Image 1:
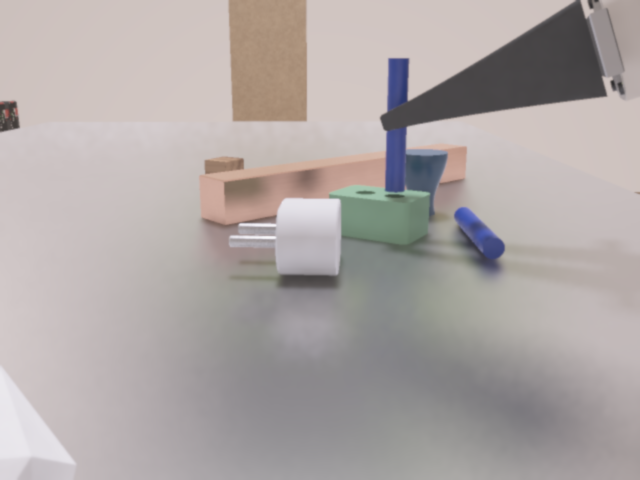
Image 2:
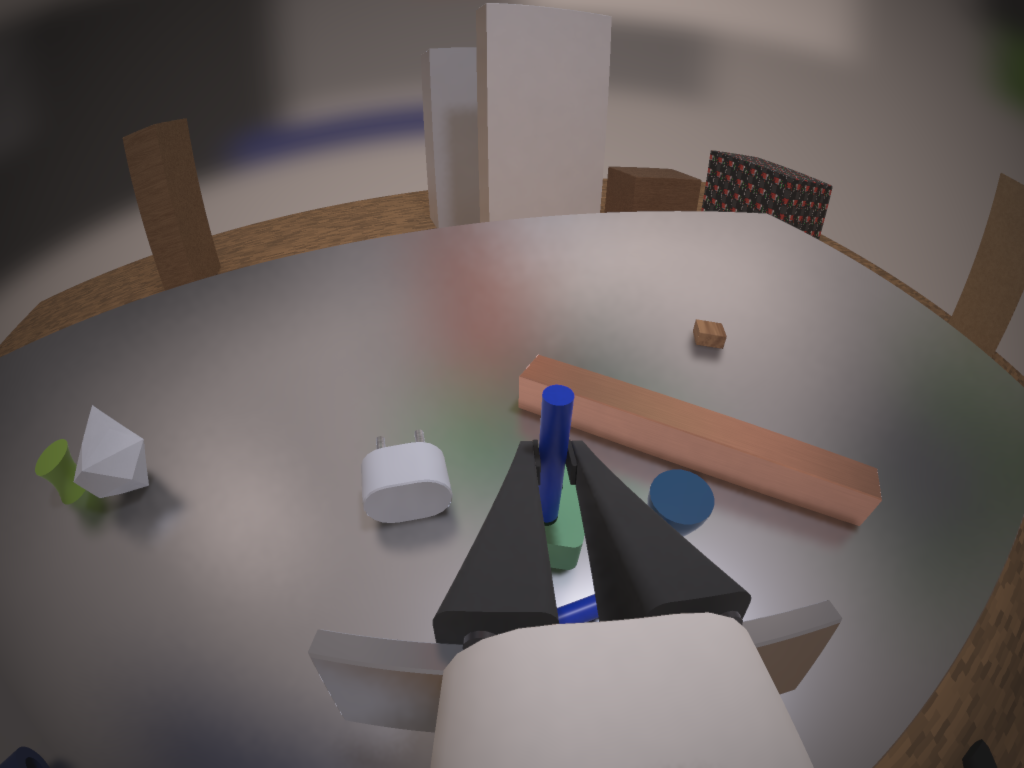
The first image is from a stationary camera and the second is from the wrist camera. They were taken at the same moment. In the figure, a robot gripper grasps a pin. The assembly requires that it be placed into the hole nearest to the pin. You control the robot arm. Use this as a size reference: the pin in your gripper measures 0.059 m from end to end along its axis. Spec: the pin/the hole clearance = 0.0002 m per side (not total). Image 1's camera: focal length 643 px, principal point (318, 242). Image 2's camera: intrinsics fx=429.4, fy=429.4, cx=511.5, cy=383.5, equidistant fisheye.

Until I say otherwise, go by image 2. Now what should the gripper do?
It's lined up and straight, so guide it straight in.
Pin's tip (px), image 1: (394, 190)
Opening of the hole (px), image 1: (394, 195)
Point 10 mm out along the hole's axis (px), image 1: (395, 174)
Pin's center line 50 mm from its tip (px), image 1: (398, 78)
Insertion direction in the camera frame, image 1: [0.00, 0.96, 0.27]
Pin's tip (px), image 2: (546, 512)
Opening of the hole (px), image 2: (545, 515)
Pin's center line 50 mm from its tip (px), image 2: (556, 417)
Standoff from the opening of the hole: 2.3 mm
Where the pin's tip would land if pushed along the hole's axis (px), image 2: (545, 515)
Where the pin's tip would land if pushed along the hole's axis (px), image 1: (394, 195)
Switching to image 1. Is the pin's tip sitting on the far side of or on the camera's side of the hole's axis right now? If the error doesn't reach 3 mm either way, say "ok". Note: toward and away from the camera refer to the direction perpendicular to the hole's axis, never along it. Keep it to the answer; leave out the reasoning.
ok
